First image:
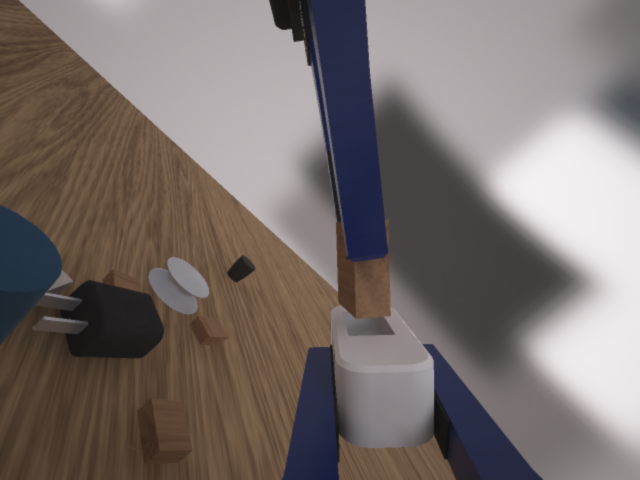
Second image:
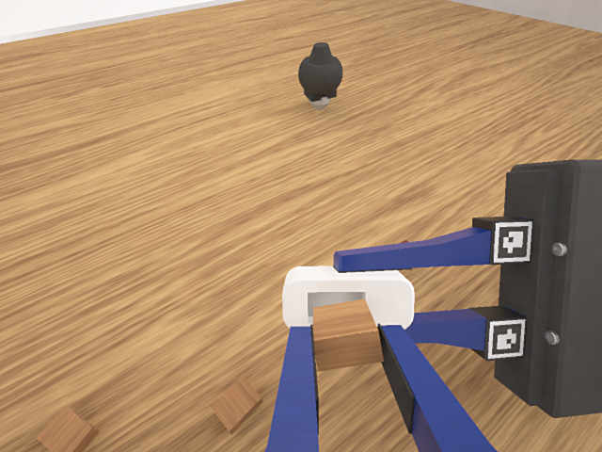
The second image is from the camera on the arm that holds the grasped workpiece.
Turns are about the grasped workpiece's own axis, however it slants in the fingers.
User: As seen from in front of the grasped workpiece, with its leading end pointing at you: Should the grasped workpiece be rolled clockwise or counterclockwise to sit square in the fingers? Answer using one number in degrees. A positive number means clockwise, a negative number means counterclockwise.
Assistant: -11
